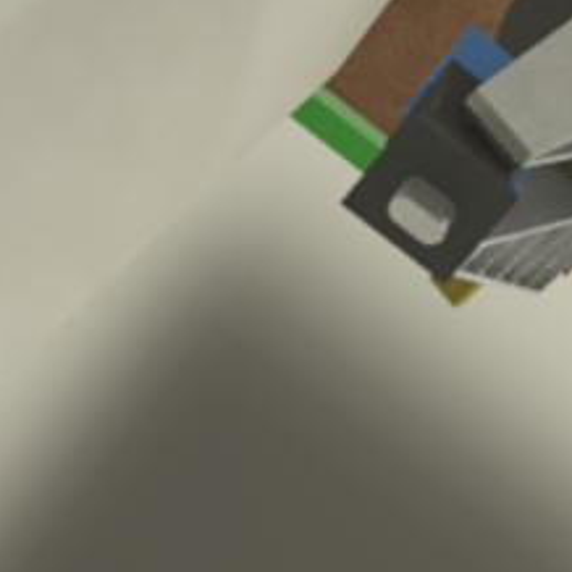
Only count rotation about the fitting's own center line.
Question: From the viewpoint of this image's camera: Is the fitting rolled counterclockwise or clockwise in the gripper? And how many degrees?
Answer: Counterclockwise, 4°
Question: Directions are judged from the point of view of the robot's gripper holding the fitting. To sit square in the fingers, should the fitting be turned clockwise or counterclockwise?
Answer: Counterclockwise
